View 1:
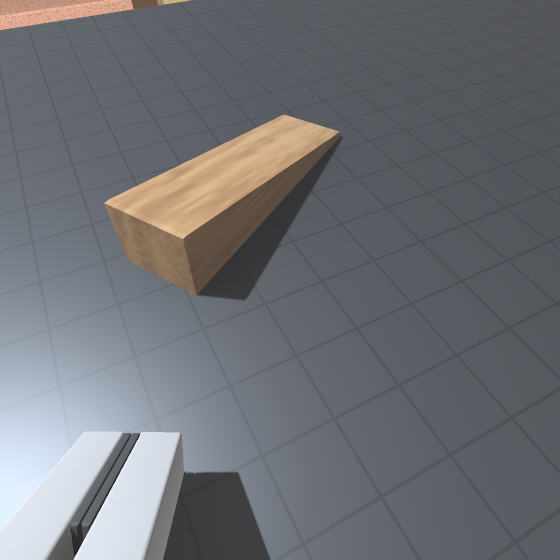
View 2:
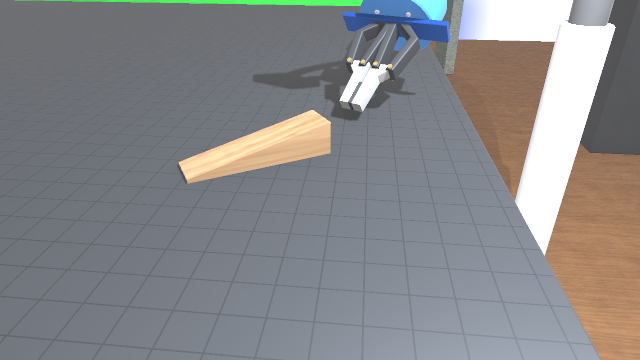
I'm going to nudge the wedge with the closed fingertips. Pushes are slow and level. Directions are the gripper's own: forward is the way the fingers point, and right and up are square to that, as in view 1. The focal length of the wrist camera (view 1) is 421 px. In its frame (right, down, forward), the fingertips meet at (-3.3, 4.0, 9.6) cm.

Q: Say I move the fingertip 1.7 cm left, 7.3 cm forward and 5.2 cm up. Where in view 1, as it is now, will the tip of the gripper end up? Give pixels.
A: (145, 199)

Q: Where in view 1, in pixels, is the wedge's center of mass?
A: (226, 191)

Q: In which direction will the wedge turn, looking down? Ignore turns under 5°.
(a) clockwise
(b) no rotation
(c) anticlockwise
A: a

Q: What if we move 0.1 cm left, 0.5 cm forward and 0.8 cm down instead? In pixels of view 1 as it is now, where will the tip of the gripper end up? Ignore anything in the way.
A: (139, 467)

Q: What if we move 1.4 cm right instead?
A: (197, 454)

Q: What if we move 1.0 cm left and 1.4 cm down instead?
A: (97, 504)
